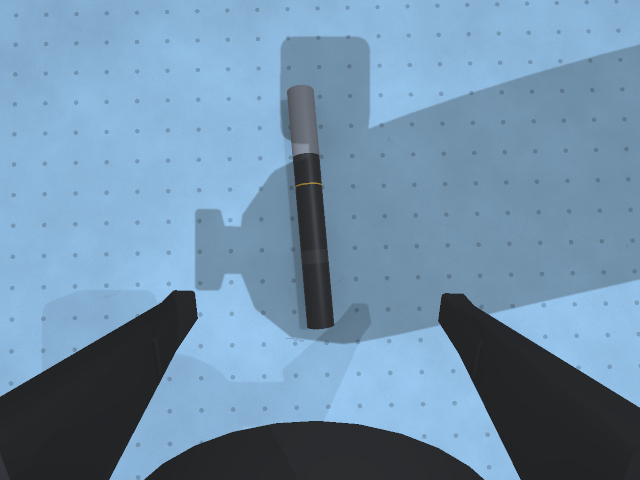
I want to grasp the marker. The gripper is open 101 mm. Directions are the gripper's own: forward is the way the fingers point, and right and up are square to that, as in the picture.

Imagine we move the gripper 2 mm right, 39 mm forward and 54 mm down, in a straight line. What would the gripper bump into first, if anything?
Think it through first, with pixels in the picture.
Path of the gripper's tip: [318, 306] to [320, 357]
Height above the table: 64 mm to 9 mm
Nothing is in the way.
Answer: Nothing

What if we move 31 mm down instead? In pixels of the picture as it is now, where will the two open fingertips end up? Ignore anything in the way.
[203, 366] and [431, 369]

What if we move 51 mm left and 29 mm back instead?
[11, 346] and [315, 349]

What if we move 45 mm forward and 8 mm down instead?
[227, 277] and [409, 279]
